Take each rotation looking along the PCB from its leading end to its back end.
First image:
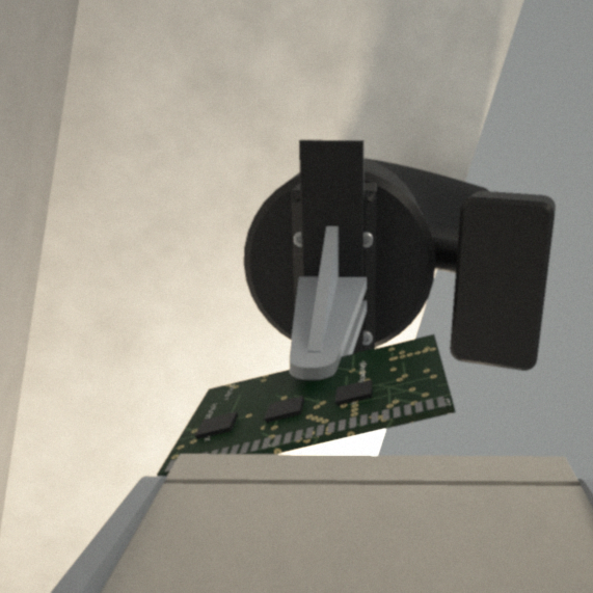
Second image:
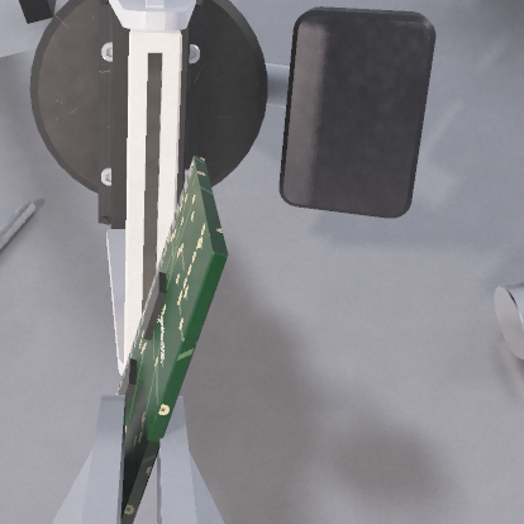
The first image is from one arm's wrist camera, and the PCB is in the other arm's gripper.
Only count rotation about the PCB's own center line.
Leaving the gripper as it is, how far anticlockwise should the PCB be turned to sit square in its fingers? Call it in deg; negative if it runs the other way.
-15

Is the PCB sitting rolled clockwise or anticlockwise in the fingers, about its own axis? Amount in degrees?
15 degrees anticlockwise
